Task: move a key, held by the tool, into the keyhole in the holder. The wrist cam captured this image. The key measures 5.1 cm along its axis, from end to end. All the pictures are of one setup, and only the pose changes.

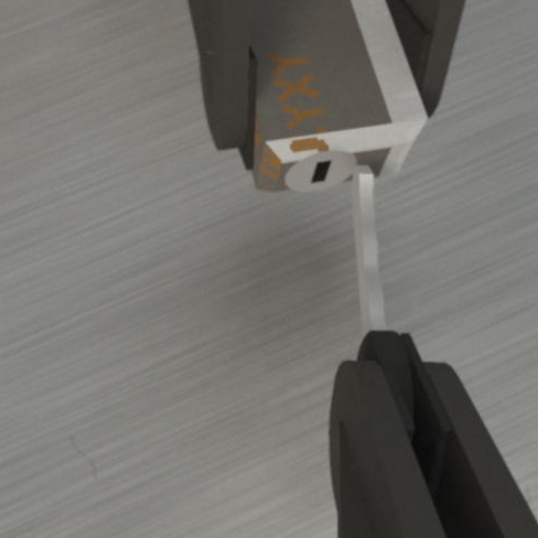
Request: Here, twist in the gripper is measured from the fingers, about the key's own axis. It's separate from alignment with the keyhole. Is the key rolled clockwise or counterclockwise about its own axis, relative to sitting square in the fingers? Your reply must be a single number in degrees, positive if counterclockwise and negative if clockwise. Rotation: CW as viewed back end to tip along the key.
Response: 0
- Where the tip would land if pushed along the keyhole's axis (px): [360, 166]

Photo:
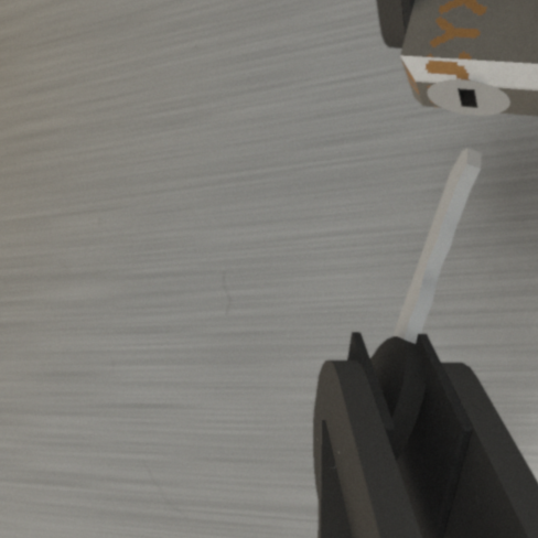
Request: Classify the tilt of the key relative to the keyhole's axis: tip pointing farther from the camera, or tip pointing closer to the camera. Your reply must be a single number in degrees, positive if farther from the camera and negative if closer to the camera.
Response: -2
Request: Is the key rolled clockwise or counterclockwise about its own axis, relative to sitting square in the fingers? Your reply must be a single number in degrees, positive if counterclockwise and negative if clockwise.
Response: -3
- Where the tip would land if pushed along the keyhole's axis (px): [485, 98]

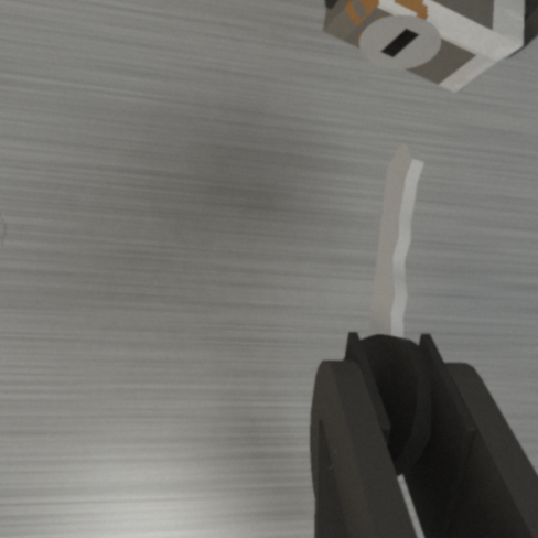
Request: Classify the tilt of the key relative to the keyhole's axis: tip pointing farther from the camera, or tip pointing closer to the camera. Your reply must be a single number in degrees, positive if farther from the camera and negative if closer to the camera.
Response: -12
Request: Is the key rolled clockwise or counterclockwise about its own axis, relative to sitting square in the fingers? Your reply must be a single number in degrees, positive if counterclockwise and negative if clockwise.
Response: -22
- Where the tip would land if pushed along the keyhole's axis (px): [414, 76]

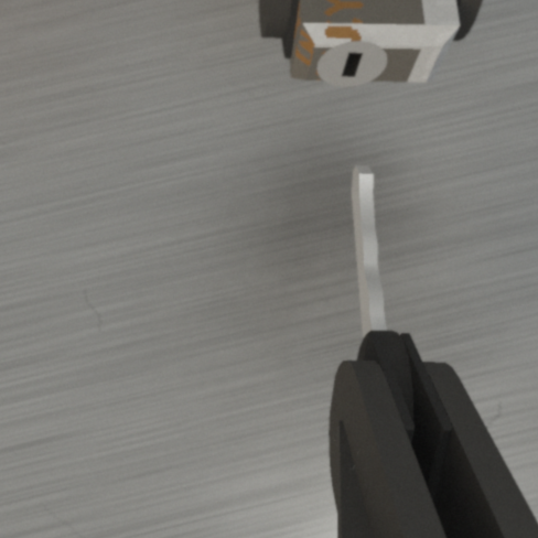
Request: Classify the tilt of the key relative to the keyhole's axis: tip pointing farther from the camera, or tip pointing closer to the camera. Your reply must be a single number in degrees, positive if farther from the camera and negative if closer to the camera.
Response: 0
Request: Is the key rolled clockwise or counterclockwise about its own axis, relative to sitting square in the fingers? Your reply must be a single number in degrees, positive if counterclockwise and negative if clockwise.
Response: 0
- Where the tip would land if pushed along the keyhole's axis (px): [351, 64]

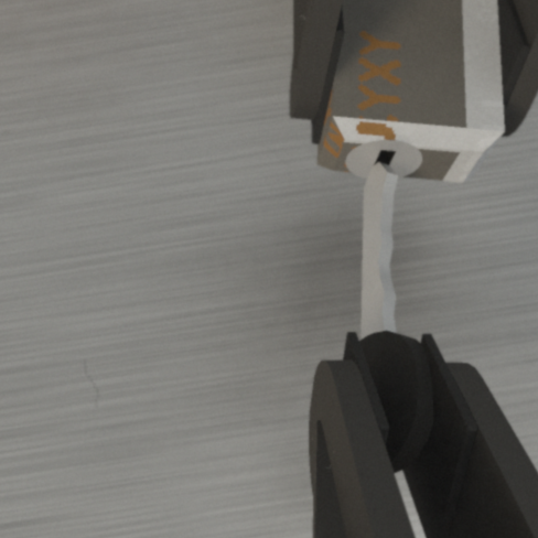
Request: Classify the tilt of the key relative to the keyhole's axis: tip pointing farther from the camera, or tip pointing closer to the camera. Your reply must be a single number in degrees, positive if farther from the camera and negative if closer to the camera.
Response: 0
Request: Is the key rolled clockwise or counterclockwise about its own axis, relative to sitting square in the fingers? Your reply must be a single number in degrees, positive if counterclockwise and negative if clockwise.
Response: -24
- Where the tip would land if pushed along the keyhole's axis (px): [380, 165]

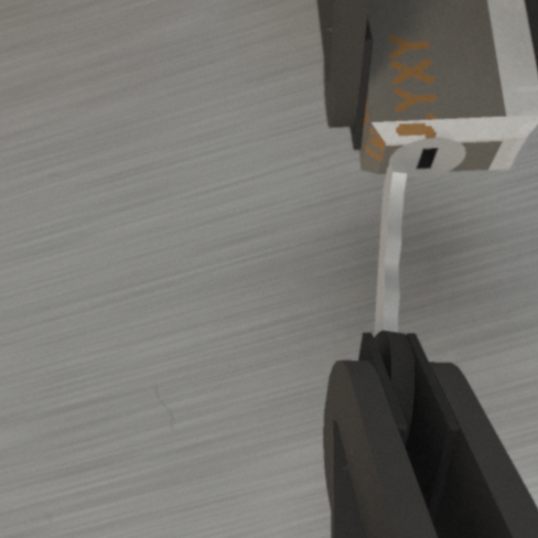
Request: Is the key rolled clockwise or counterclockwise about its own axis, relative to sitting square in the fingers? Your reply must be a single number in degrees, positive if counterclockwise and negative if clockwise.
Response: 0
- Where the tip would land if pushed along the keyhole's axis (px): [394, 157]

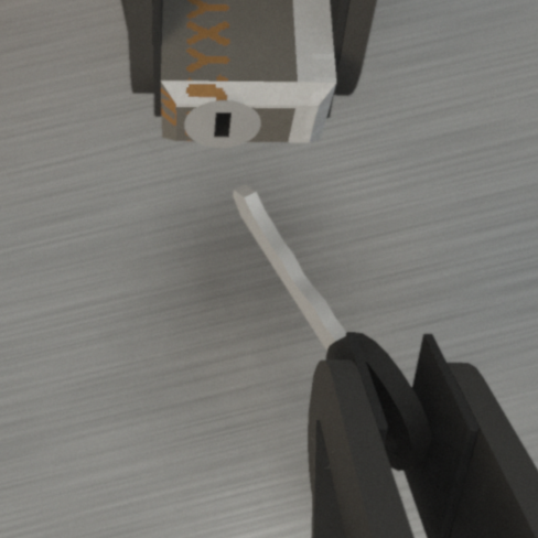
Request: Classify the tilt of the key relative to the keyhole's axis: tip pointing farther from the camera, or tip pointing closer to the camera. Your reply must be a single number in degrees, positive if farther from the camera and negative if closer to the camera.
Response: -5
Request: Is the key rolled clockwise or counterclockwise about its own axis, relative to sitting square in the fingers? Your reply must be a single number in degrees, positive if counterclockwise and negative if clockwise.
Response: 0
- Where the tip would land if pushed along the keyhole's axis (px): [238, 153]
